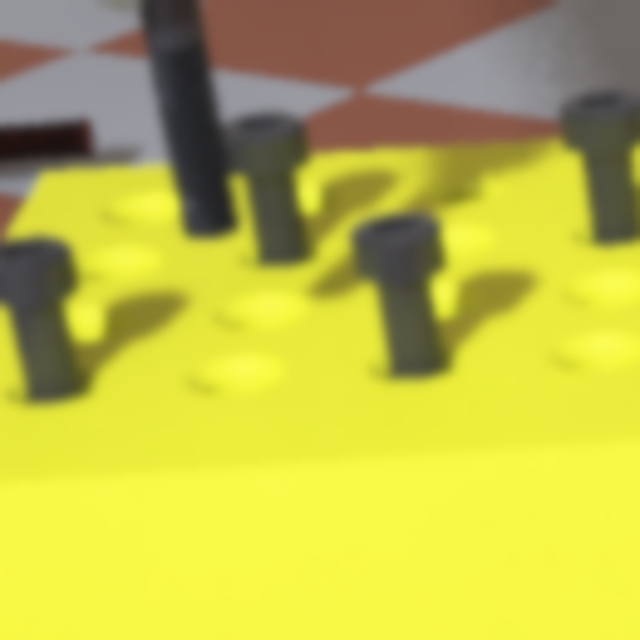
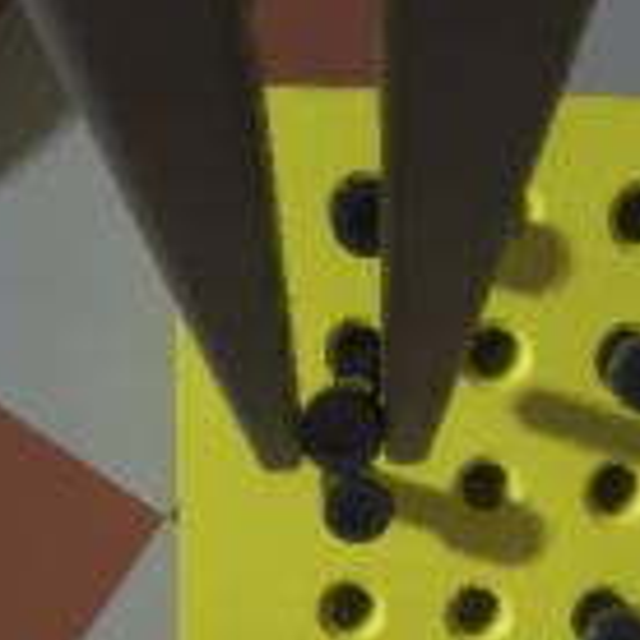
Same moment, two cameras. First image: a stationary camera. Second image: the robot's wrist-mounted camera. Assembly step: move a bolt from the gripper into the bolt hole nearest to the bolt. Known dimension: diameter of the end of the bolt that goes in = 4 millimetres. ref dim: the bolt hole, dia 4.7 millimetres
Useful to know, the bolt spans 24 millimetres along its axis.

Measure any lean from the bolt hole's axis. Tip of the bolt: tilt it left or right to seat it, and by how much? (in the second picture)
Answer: Left by 5°
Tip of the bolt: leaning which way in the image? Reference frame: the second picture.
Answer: Right
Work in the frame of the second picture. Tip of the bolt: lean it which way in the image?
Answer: Left
